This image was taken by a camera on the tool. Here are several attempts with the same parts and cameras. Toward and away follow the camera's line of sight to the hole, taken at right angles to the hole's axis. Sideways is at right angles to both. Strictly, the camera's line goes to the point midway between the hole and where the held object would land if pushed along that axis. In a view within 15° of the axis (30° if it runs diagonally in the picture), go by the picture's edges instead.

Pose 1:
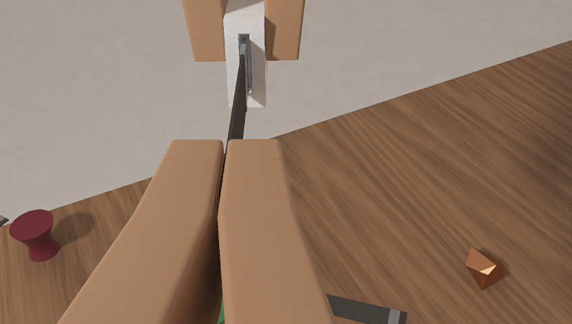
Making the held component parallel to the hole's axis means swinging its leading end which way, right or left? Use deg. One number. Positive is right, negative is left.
0
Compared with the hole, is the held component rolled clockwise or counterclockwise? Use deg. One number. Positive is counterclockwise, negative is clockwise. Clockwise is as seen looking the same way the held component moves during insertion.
0
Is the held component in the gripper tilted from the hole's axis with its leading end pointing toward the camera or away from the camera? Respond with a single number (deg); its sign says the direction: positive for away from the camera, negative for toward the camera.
0
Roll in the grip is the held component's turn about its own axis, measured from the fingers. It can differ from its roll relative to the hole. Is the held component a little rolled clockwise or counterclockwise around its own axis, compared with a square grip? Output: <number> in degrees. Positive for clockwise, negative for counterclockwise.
0

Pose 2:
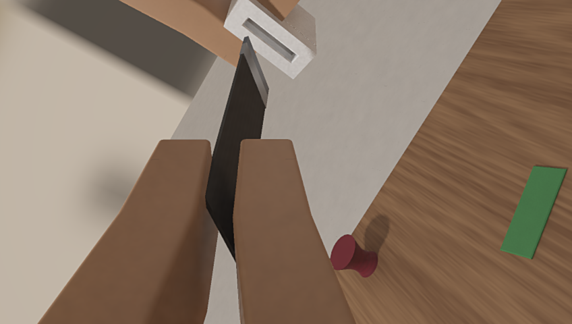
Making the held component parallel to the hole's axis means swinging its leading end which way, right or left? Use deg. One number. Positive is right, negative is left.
-1
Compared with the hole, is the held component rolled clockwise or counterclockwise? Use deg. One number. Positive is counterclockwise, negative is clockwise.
-32
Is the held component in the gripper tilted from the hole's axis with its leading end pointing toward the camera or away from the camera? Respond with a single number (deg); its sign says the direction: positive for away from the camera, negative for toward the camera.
2
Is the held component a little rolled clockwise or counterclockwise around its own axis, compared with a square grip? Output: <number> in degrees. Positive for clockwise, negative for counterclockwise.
-19

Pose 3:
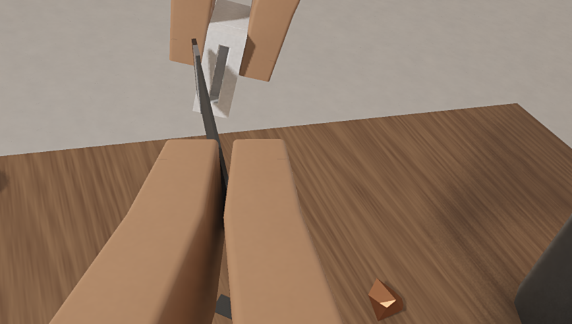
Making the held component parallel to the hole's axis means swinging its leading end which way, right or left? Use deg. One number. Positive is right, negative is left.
12
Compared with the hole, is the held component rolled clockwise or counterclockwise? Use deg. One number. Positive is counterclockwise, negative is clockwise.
14
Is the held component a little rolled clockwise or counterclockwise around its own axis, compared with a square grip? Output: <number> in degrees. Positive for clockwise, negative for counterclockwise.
0

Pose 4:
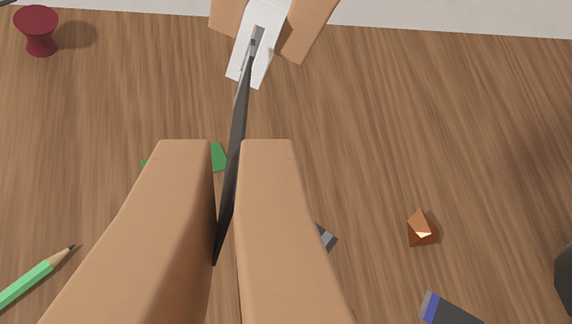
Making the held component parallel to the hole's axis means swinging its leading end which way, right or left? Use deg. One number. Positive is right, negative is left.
8
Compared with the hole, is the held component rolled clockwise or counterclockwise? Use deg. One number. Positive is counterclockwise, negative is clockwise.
2
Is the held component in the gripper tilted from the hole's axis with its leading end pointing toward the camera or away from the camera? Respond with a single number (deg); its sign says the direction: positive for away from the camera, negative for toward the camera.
19
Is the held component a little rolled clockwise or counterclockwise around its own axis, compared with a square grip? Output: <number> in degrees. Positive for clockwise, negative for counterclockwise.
18

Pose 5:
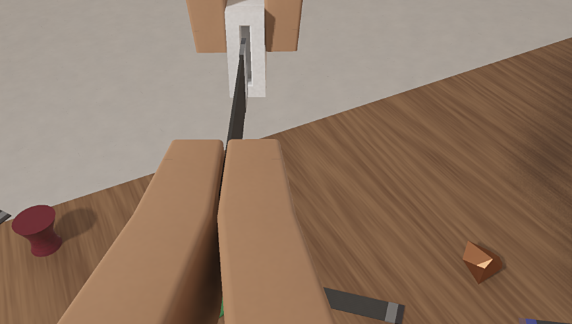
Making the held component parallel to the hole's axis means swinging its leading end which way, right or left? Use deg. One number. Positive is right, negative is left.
0
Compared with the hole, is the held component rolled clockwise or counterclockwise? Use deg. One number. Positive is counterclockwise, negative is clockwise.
0
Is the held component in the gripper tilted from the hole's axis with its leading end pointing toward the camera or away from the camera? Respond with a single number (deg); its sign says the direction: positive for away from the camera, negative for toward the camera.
0
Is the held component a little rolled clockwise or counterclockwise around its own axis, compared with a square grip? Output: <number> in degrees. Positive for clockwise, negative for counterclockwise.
0

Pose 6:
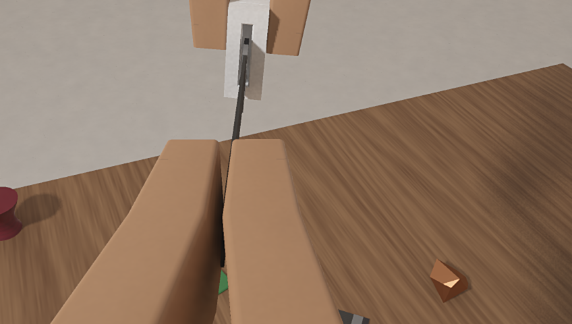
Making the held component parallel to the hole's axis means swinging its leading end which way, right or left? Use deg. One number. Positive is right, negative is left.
0
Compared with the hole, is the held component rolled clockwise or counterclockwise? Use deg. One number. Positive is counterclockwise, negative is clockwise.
0
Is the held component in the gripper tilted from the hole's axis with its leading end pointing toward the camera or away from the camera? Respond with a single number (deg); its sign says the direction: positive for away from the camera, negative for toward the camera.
0
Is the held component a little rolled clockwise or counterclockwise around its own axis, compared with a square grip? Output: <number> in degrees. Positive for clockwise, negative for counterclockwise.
6

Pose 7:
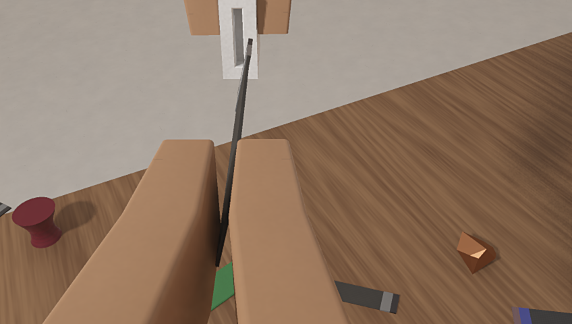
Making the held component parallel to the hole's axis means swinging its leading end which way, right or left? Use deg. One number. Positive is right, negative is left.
0
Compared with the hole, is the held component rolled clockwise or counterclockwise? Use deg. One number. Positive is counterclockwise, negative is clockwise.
-13
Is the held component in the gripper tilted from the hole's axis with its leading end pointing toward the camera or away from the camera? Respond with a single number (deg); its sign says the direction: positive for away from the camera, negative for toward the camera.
0
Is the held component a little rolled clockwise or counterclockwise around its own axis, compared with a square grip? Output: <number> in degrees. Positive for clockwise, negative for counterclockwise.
13

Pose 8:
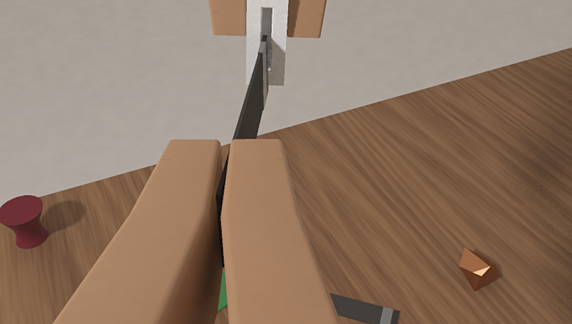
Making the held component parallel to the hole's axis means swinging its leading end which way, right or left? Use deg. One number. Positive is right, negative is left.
-5
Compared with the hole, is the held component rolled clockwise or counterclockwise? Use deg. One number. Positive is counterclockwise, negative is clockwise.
3
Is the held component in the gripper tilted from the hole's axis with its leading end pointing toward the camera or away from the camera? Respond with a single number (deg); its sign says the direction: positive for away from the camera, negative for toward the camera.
-1
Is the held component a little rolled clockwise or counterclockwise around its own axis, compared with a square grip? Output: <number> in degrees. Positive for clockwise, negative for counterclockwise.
0
